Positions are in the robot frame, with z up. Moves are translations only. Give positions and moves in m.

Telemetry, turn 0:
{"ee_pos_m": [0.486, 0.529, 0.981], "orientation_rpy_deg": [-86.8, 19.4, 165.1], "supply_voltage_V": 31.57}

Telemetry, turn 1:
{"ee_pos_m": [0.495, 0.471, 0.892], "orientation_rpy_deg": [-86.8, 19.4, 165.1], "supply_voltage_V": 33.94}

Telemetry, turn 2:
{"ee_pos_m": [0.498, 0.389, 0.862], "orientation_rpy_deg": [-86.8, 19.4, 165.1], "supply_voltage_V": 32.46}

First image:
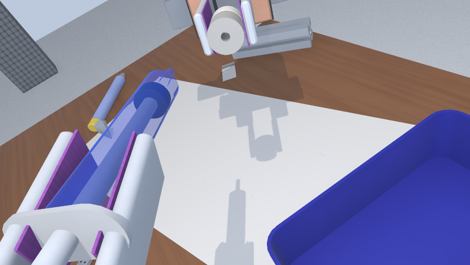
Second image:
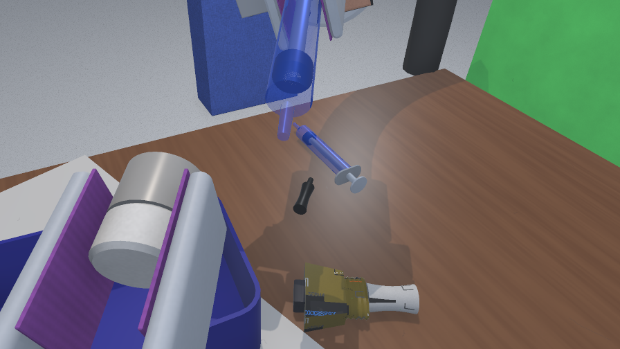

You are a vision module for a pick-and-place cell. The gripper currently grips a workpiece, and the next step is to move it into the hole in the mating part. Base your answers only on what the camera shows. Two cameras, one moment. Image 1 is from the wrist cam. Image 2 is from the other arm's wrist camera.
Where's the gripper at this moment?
[0.498, 0.389, 0.862]
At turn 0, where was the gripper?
[0.486, 0.529, 0.981]
